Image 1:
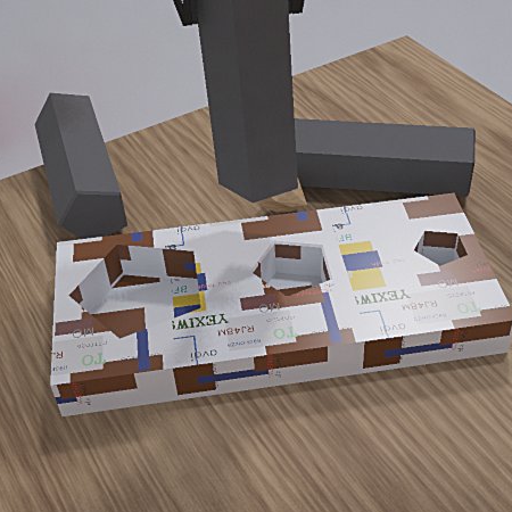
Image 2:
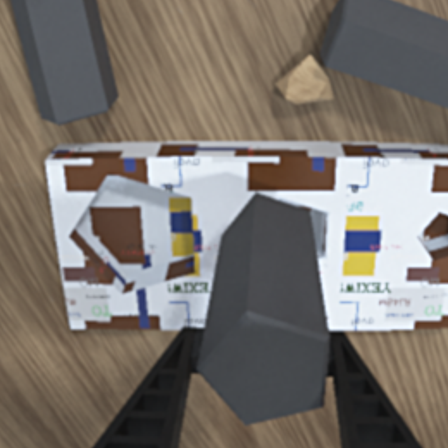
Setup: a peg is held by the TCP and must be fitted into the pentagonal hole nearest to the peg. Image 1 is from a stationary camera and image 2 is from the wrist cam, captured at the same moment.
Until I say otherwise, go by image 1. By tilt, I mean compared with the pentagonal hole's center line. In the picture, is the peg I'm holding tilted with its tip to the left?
No
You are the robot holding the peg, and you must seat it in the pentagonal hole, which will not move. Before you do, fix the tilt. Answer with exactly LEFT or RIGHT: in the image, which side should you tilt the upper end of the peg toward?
RIGHT
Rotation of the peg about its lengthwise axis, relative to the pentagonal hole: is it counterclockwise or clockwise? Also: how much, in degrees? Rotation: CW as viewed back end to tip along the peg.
clockwise, 1°
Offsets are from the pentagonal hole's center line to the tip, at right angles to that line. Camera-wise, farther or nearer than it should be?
Farther
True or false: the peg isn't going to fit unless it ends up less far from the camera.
True
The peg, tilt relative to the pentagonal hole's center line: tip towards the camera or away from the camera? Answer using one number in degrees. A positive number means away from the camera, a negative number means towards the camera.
-4
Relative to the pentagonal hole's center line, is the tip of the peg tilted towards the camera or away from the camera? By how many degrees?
towards, 4°
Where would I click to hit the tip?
[260, 180]
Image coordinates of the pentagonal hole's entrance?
[293, 266]
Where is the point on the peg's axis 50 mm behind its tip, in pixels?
[251, 77]
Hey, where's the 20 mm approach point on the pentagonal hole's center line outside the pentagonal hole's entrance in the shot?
[292, 233]
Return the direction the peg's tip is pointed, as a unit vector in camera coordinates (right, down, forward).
[0.06, 0.74, 0.67]
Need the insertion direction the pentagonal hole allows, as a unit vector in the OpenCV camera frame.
[0.03, 0.69, 0.72]
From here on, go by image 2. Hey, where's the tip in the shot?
[269, 235]
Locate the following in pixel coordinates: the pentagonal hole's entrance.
[292, 236]
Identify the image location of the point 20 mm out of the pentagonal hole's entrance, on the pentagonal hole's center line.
[294, 256]
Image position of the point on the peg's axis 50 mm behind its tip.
[269, 292]
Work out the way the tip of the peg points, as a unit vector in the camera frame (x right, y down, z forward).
[0.00, -0.40, 0.92]
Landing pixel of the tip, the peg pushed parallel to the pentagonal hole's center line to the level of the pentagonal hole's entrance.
[268, 198]
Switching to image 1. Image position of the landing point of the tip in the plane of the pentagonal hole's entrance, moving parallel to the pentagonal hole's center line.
[264, 242]
